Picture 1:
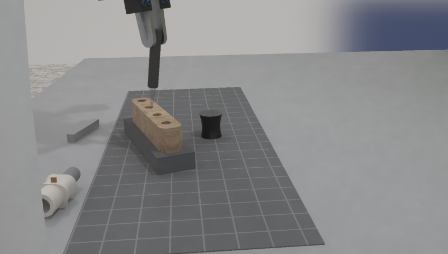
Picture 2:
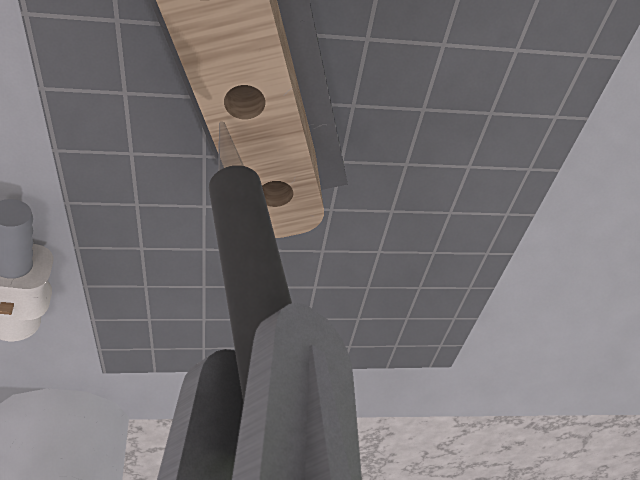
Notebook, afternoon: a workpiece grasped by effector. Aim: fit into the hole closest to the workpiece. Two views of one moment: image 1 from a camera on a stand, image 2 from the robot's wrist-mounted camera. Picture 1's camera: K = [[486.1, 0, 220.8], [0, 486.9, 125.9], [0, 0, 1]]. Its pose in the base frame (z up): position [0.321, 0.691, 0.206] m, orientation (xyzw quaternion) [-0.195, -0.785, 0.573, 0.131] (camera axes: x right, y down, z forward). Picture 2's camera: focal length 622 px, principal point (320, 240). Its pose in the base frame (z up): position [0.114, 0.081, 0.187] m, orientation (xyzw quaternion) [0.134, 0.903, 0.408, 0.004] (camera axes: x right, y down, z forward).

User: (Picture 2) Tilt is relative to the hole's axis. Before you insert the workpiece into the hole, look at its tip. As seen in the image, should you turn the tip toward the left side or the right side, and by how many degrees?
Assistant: The right side, 7 degrees
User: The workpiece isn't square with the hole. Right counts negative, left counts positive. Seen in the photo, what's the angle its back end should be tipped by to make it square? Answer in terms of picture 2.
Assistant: 7°
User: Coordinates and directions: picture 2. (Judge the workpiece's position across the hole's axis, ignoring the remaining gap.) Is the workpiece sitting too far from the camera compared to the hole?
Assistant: Yes
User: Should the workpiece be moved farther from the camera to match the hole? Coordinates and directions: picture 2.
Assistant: No
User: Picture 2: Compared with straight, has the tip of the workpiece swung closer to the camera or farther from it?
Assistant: farther
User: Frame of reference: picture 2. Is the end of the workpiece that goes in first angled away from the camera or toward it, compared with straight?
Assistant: away
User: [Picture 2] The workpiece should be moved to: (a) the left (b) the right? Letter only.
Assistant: b
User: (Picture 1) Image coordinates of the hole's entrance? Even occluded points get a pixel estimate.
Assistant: (157, 114)
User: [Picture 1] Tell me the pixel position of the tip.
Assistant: (151, 108)
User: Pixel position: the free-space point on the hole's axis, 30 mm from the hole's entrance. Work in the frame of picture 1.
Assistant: (155, 89)
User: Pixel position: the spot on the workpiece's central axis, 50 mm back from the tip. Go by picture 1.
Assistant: (154, 65)
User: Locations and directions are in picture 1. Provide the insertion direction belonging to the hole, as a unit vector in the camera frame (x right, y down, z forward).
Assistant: [0.02, 0.95, 0.31]
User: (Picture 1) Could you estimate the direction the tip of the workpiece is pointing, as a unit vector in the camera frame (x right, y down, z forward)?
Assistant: [-0.09, 0.97, 0.23]
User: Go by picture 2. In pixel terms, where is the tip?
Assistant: (222, 123)
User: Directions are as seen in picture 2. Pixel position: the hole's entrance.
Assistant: (244, 102)
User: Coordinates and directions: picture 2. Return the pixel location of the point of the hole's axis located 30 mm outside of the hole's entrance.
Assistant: (247, 177)
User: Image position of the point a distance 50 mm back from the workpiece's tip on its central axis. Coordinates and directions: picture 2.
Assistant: (250, 261)
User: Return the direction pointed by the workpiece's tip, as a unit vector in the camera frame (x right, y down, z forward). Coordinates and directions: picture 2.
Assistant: [-0.23, -0.69, 0.69]
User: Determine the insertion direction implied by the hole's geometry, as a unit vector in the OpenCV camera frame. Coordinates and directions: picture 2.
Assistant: [-0.10, -0.74, 0.67]
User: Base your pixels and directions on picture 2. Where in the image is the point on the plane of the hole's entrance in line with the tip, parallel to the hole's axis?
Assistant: (222, 106)
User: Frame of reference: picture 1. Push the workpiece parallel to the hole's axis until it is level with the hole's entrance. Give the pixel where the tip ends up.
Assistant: (151, 115)
